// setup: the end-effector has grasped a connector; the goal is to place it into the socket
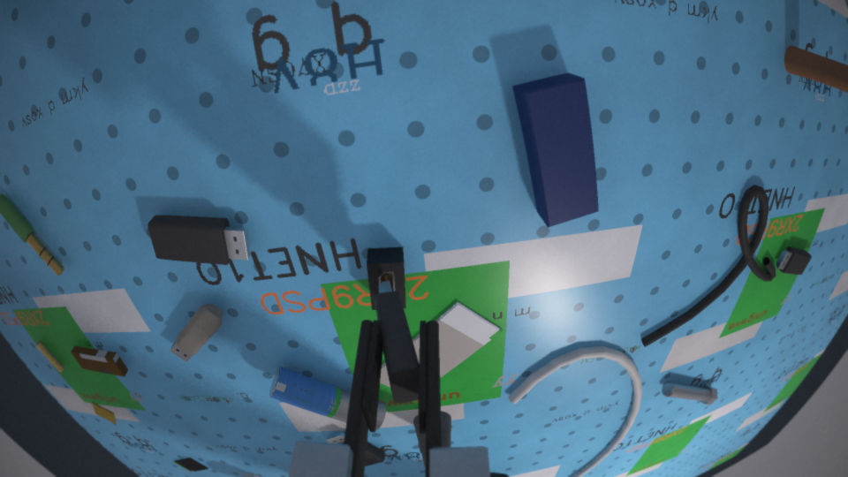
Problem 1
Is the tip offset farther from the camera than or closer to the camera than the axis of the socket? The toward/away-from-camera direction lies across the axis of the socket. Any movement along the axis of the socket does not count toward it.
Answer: farther

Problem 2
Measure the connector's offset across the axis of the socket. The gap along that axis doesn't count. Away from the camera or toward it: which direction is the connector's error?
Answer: Away from the camera.

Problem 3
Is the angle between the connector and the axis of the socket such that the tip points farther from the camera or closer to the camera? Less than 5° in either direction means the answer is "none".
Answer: none

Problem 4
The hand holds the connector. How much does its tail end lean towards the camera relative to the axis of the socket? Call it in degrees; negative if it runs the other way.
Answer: -1

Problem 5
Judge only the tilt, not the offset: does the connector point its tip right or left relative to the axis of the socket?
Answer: left

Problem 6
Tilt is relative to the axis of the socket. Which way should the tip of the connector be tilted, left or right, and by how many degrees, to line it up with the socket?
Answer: Right, 8 degrees

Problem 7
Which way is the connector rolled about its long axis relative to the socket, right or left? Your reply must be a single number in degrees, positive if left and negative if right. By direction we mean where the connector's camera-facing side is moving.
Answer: 0

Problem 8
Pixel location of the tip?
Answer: [384, 294]

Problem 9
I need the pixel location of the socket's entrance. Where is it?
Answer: [387, 287]

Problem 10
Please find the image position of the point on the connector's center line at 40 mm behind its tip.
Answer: [403, 373]

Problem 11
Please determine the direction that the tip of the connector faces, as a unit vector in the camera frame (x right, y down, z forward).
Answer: [-0.23, -0.54, 0.81]

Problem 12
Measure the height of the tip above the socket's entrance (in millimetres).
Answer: 3.3 mm

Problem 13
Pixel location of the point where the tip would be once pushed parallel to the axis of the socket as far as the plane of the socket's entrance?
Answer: [384, 289]

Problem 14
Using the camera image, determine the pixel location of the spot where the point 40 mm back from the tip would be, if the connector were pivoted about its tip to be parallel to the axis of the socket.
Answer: [385, 373]
